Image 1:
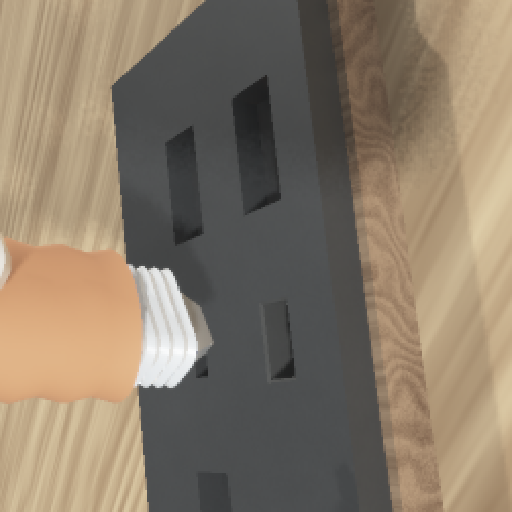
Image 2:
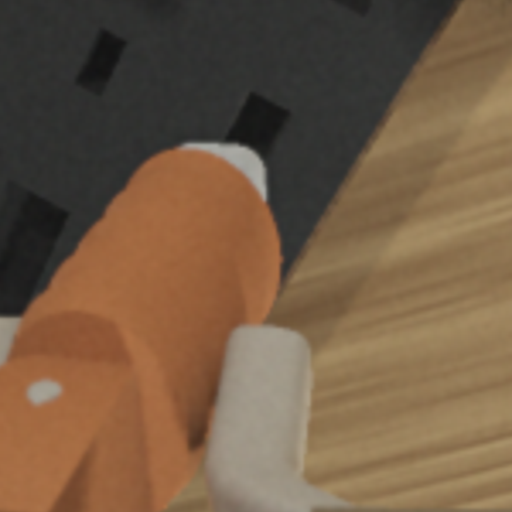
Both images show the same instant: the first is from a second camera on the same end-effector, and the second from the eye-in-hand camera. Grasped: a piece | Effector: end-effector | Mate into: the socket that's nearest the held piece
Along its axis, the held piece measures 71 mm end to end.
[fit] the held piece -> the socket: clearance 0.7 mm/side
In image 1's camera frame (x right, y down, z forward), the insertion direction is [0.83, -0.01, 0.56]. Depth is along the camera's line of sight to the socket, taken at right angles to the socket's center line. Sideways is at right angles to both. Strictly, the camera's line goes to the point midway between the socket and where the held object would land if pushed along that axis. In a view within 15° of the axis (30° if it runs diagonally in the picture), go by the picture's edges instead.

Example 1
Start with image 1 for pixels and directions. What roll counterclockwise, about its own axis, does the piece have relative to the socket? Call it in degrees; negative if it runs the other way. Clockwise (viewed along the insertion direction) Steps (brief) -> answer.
Across its tip, its midline runs from (196, 311) to (209, 348)
Matched to the socket, that would run from (202, 306) to (203, 352)
So it's rolled about 29° counterclockwise
So: +29
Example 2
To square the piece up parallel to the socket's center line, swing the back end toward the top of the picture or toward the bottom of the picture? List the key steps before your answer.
Tip at (202, 329)
20 mm back along its center line: (82, 322)
If it were straight, that would be at (87, 331)
The difference has a component of 9.3 px toward the top of the picture
At about 7.18 px/mm, that's 9.3 / 7.18 = 1.3 mm
Its back end leans asin(1.3 / 20) = 4° that way, so its tip points toward the bottom of the picture
So: down
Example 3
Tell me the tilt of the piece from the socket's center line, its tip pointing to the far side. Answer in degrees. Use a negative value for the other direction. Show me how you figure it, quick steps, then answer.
If it were straight, the piece would be seen about 53° from end-on
It's seen about 58° from end-on
Its back end leans 58 - 53 = 5° to the far side, so its tip points to the near side
So: -5
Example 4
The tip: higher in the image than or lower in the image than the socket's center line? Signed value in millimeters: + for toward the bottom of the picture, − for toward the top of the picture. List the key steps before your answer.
Tip at (202, 329), socket at (276, 340)
Gap along the axis ≈ 15.8 mm
Pushed straight in, it lands at (278, 328)
Its miss has a component of 12.0 px toward the top of the picture
Scale that way ≈ 5.92 px/mm
Offset = 12.0 / 5.92 = 2.0 mm
So: -2.0
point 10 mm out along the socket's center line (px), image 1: (230, 341)
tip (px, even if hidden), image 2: (232, 193)
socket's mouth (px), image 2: (248, 142)
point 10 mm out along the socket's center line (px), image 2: (231, 179)
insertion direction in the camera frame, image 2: [0.02, -0.45, 0.89]
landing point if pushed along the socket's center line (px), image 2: (258, 132)
